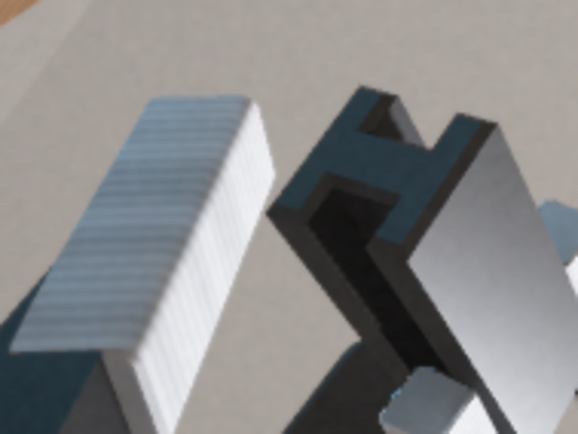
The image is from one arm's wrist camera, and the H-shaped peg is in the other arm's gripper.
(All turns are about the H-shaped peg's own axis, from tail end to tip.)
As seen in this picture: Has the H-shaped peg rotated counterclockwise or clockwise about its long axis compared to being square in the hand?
Counterclockwise

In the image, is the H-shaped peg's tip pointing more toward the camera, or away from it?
Toward

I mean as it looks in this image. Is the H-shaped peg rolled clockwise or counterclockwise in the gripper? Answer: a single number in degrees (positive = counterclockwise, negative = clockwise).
4.1

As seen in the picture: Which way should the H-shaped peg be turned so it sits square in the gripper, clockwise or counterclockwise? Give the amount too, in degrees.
Clockwise, 4.1°

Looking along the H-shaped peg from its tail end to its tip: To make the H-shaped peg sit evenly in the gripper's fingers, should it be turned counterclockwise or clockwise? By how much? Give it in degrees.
Counterclockwise, 4.1°
